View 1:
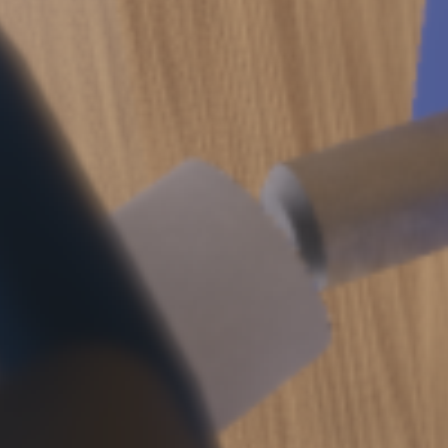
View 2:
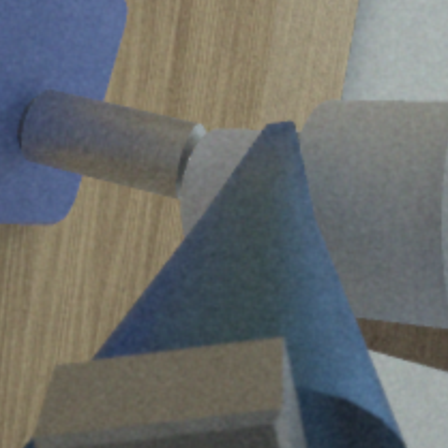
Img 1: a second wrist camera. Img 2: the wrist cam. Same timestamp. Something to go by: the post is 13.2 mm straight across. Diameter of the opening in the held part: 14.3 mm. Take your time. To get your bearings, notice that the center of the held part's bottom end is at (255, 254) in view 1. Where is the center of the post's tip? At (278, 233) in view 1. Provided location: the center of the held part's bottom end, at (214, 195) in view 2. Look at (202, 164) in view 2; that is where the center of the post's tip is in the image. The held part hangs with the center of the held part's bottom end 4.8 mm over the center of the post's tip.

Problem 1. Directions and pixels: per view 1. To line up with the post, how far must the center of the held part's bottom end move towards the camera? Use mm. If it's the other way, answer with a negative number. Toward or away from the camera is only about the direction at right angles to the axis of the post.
-6.4
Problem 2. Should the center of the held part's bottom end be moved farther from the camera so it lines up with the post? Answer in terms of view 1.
yes
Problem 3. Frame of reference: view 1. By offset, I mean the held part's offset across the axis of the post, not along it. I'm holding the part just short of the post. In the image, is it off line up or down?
down
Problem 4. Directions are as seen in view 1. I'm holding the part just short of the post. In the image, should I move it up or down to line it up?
up
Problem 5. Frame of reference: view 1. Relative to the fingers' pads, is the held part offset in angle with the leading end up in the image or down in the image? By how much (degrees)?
up, 3 degrees
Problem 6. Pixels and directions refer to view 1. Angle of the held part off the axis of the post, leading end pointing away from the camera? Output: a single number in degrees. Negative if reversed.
2
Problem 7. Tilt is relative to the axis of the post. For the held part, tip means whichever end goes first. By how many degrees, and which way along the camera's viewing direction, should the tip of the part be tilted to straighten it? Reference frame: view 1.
2° toward the camera
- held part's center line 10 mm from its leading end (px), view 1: (170, 316)
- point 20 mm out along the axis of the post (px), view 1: (87, 296)
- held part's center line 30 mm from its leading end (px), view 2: (388, 207)
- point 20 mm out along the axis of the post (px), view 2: (314, 191)
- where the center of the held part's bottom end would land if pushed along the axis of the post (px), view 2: (187, 188)
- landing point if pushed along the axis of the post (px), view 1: (301, 238)
